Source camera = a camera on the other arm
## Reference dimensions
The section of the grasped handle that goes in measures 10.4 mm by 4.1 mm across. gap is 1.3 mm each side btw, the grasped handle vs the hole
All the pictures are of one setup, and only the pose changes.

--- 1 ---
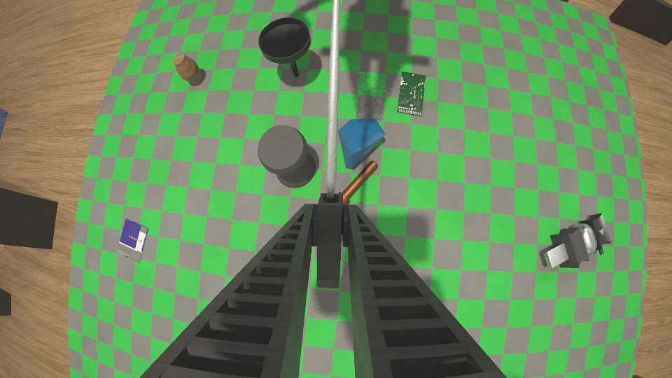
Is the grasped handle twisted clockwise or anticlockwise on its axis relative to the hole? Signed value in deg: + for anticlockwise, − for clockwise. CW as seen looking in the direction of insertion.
0

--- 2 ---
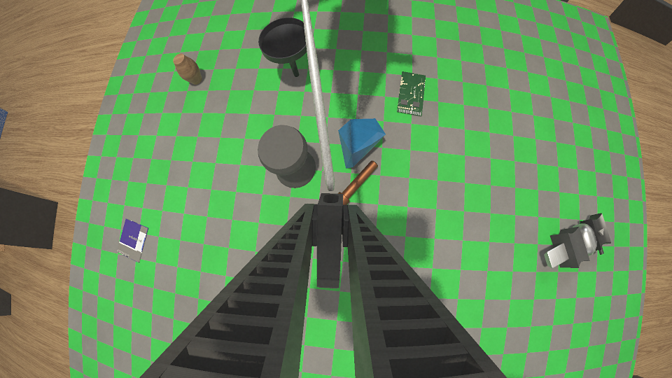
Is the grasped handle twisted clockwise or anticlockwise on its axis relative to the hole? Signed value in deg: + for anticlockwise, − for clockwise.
6

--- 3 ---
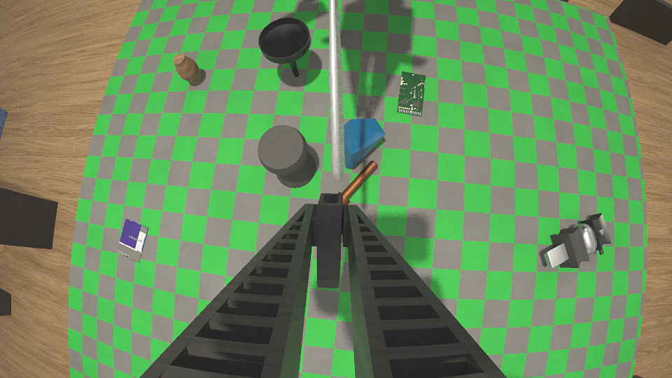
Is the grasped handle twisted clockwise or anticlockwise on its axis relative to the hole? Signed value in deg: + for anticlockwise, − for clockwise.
-14
